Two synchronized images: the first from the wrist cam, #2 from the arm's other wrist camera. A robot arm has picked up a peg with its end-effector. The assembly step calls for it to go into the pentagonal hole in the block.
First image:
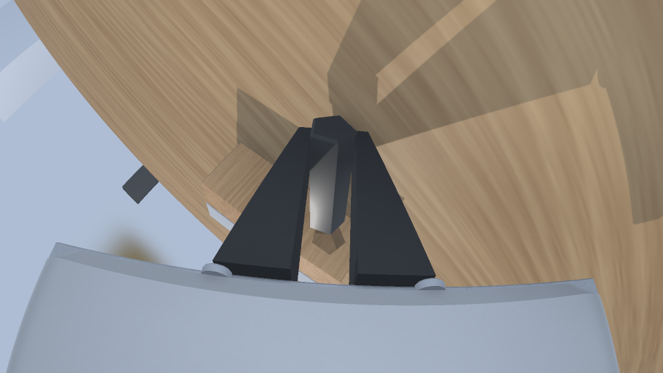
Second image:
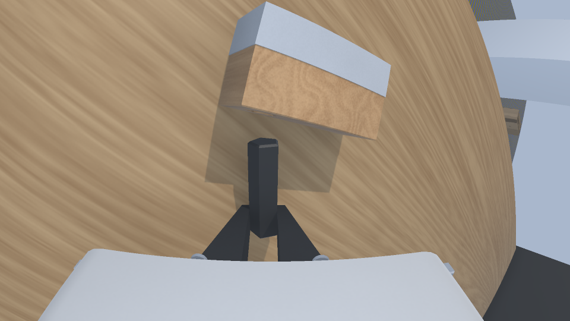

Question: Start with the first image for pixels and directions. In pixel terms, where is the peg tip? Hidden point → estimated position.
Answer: (326, 220)
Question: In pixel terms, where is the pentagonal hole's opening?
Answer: (328, 236)
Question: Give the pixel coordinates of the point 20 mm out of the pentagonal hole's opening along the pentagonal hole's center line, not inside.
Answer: (341, 219)
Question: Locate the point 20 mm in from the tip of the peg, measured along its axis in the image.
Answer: (328, 184)
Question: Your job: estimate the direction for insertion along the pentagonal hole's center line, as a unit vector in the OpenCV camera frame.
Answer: [-0.23, 0.44, 0.87]
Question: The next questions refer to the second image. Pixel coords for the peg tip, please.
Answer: (264, 141)
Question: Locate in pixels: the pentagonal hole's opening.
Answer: (260, 112)
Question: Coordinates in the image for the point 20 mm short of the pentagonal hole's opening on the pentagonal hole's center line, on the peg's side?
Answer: (250, 162)
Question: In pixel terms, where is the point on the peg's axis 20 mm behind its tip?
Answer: (264, 186)
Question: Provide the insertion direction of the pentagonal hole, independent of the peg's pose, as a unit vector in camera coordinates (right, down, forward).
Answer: [0.21, -0.97, -0.09]
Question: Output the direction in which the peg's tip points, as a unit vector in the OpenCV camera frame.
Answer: [0.03, -0.94, -0.34]
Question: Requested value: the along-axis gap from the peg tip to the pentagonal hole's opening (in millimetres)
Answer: 10.7
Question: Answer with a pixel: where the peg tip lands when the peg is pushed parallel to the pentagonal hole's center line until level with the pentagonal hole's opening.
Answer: (269, 115)
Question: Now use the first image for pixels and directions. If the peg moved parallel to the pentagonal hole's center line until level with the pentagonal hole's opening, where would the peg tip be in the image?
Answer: (320, 230)
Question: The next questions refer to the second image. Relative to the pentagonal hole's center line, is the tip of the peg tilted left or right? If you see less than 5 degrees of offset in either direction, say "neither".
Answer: left
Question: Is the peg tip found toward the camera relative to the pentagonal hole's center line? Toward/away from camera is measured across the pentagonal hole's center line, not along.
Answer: no
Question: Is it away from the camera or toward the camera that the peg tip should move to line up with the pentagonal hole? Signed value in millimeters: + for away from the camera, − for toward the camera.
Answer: -2.2
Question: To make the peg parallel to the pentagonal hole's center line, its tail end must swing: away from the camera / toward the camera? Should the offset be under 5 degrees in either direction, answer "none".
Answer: toward
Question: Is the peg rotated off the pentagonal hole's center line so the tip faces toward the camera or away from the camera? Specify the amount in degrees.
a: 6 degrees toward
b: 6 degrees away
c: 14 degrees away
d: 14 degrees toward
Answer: d
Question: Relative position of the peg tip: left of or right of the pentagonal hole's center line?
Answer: right
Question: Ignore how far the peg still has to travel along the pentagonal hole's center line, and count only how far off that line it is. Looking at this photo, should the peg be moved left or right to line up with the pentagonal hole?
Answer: It should be moved left.
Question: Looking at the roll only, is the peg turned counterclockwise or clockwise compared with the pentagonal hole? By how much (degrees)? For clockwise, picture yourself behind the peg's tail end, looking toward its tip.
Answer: 8 degrees counterclockwise
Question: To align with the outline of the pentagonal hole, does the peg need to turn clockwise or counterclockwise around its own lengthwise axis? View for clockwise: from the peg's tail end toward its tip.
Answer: clockwise
